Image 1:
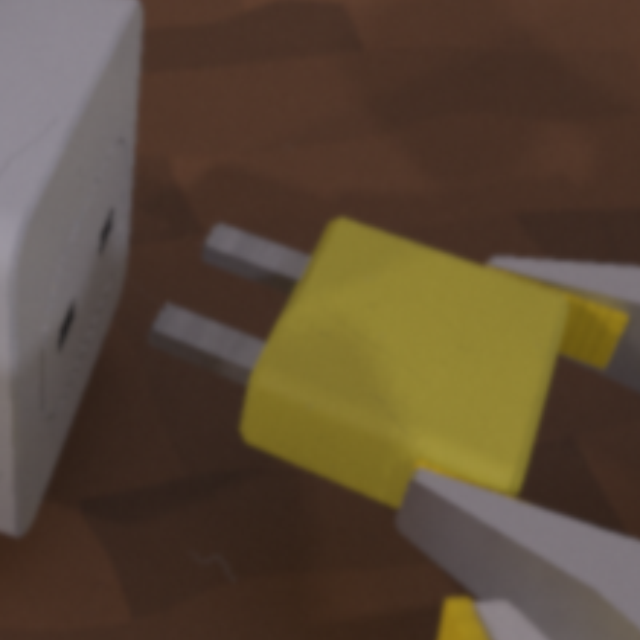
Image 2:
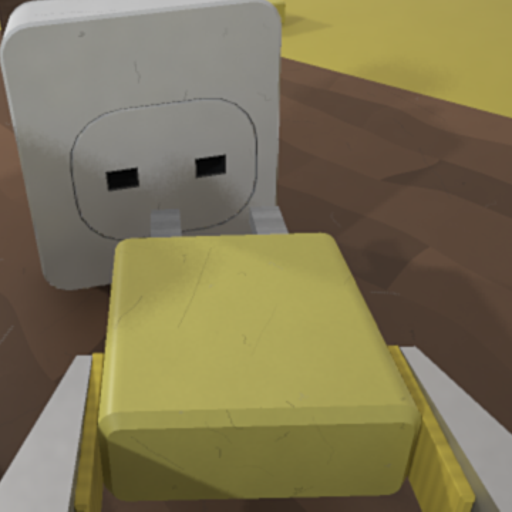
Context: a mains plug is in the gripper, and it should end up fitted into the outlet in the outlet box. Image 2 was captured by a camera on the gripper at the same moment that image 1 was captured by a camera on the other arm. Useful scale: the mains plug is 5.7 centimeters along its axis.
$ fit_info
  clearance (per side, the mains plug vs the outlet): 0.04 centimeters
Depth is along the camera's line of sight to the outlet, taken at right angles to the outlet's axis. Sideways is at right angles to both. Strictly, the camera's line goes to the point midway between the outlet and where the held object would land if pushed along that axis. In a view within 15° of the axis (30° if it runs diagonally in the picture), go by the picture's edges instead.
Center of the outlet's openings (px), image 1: (87, 276)
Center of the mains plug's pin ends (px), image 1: (183, 280)
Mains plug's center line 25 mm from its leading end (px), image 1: (327, 337)
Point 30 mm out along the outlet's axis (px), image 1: (267, 322)
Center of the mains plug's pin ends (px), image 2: (214, 214)
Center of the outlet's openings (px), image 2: (167, 172)
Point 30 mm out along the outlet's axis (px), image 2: (196, 247)
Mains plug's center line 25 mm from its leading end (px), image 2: (228, 292)
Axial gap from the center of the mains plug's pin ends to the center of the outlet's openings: 14.8 mm
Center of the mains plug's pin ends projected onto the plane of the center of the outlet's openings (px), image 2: (198, 181)
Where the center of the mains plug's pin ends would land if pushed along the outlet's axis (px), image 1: (100, 259)
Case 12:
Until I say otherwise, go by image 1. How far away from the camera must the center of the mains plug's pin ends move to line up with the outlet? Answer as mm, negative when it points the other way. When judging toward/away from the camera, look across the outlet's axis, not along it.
-8.0
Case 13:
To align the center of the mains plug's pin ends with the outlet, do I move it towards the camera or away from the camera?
Towards
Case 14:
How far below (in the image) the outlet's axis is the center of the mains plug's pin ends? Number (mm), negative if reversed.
-3.3
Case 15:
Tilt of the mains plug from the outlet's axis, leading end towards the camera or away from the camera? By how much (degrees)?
6 degrees away
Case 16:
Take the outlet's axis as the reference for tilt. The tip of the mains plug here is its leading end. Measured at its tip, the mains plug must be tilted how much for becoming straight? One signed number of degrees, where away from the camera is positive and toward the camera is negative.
-6°
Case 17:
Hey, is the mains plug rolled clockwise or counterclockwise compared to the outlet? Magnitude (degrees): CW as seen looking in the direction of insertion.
2 degrees clockwise
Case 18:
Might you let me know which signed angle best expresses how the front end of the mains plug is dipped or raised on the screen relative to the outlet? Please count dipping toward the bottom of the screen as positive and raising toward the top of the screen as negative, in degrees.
-7°
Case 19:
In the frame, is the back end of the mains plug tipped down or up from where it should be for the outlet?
down
